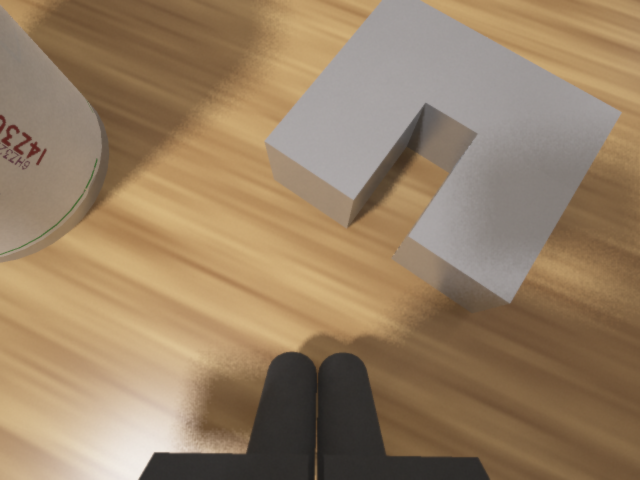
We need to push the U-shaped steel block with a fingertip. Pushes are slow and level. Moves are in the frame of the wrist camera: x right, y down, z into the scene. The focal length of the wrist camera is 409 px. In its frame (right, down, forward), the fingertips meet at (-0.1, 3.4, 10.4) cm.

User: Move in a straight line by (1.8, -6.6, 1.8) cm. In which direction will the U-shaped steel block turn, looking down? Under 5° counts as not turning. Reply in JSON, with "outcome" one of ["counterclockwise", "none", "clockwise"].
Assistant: {"outcome": "clockwise"}
